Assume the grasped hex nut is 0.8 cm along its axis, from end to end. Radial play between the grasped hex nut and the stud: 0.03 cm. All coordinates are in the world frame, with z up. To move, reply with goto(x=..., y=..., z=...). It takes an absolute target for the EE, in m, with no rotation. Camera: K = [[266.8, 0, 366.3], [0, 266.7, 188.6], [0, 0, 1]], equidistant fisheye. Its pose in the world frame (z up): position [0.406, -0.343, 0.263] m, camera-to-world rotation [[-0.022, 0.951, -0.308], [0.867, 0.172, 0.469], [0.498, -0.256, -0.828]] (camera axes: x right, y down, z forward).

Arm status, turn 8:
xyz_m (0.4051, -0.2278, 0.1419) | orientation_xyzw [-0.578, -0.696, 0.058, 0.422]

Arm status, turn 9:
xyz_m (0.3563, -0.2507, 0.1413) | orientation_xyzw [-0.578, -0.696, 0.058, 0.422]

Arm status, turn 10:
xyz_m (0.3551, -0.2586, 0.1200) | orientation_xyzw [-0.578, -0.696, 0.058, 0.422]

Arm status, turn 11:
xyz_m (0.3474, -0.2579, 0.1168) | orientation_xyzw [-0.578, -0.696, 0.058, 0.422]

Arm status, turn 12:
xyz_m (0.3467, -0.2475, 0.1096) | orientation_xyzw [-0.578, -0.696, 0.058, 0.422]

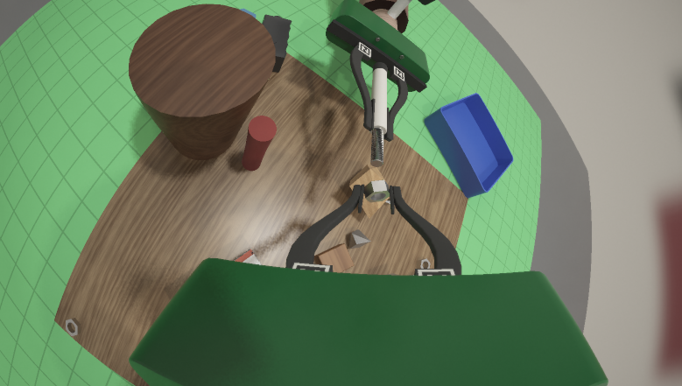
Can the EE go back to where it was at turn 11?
goto(x=0.3474, y=-0.2579, z=0.1168)
